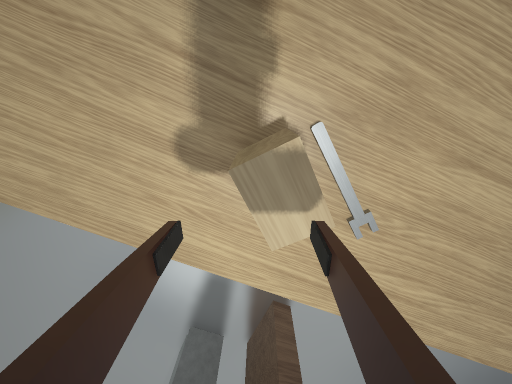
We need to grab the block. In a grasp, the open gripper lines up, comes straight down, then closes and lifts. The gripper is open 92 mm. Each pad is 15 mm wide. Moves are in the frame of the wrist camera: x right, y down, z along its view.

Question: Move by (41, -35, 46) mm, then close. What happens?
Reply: A finger hits the block on the way in.

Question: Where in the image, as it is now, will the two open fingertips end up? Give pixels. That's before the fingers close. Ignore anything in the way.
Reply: (243, 183) and (341, 183)

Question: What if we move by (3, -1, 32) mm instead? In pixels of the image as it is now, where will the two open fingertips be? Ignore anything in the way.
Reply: (198, 221) and (304, 221)

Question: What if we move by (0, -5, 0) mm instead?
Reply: (182, 222) and (310, 222)

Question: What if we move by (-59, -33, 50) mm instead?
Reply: (139, 186) and (234, 185)

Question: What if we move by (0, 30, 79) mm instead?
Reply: (207, 244) and (291, 244)
